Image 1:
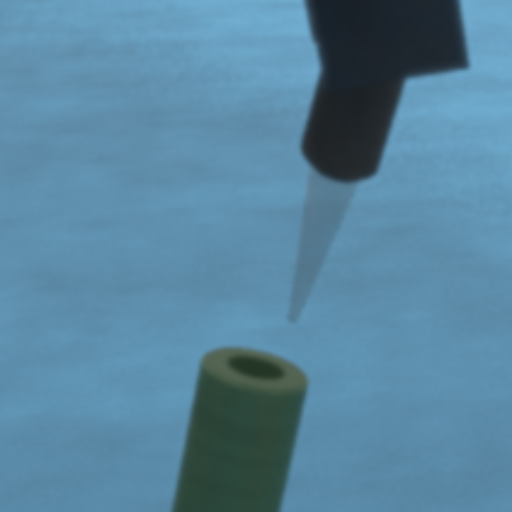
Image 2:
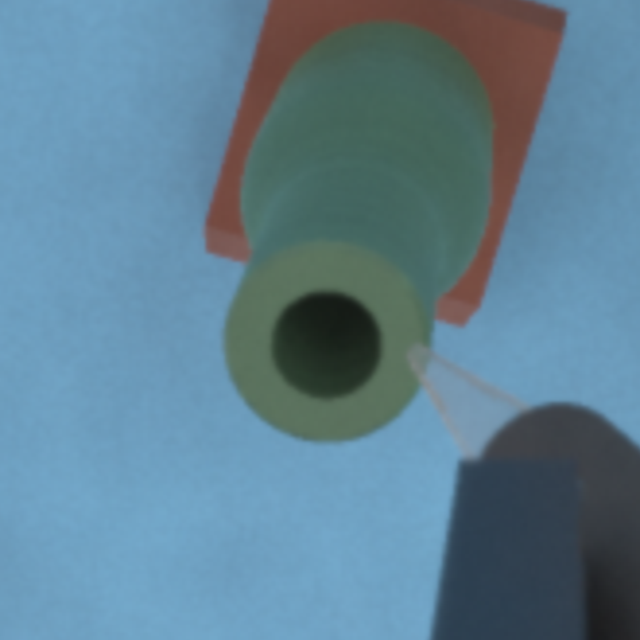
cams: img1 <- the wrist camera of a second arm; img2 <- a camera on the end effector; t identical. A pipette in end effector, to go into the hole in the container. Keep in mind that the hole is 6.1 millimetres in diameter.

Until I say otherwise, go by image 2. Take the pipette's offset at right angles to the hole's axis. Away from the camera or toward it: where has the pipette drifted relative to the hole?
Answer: Toward it

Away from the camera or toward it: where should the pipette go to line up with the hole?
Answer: Away from it

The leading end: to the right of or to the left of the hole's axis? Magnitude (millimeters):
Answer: right, 4.7 mm

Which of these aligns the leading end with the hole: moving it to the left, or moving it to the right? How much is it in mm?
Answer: left, 4.7 mm

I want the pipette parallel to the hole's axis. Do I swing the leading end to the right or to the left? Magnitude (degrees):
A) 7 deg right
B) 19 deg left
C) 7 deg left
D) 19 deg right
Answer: D

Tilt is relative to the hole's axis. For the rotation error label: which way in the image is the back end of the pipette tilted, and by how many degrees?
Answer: Right, 19°

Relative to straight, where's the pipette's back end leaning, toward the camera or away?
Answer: It's leaning toward the camera.

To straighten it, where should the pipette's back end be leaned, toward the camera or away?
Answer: It should be leaned away from the camera.
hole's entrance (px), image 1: (256,367)
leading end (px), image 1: (292,320)
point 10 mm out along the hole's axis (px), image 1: (274,278)
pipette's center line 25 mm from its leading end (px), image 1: (351,114)
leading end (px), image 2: (416,353)
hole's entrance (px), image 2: (326,344)
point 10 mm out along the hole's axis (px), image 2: (310,406)
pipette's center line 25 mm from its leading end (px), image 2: (590,525)
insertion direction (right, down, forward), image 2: [0.00, -0.14, 0.99]
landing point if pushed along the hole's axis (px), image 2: (422,308)
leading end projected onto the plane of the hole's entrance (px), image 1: (277,390)
